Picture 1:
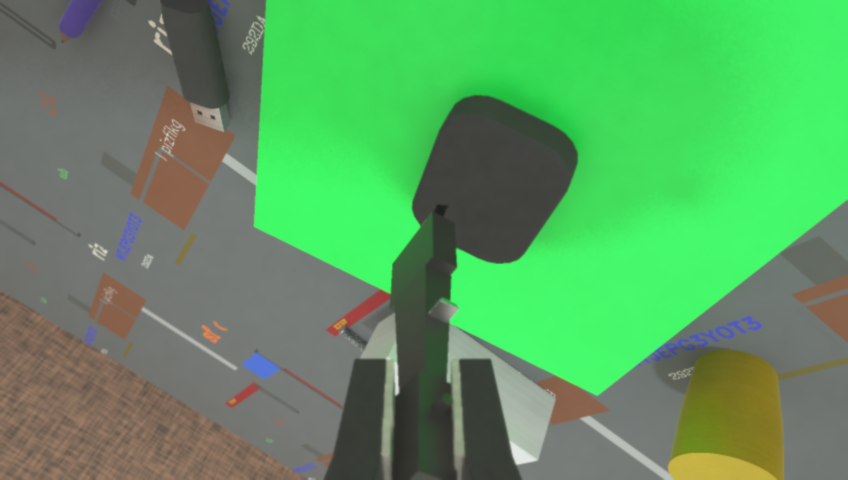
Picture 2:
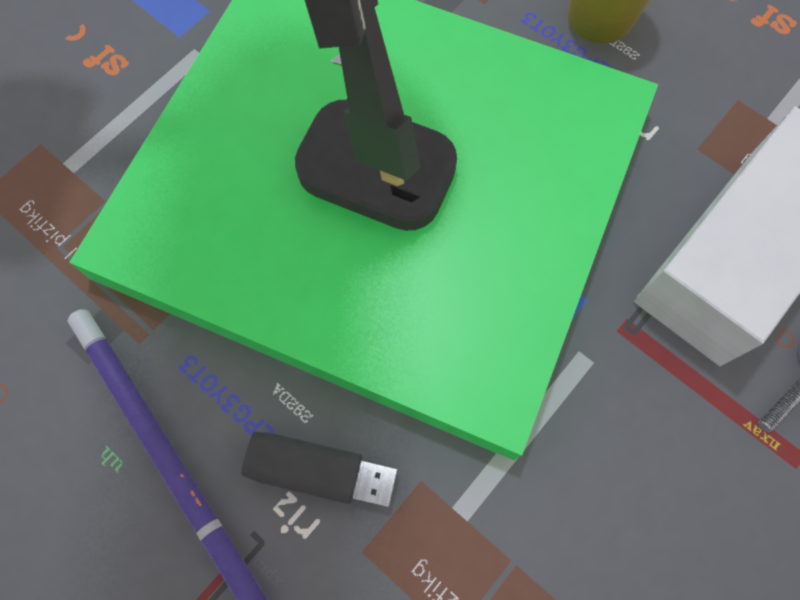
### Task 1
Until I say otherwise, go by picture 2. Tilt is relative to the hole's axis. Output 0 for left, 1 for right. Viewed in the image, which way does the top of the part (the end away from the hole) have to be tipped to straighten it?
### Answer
1
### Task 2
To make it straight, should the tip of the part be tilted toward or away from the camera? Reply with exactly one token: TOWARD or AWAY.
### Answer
AWAY
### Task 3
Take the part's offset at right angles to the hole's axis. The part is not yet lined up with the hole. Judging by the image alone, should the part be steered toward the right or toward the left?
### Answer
Toward the right
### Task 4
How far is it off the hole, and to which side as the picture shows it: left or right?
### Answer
3.9 mm to the left
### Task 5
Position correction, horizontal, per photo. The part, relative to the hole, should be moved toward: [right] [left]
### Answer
Right
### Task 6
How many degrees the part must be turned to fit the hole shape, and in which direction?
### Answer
14° counterclockwise
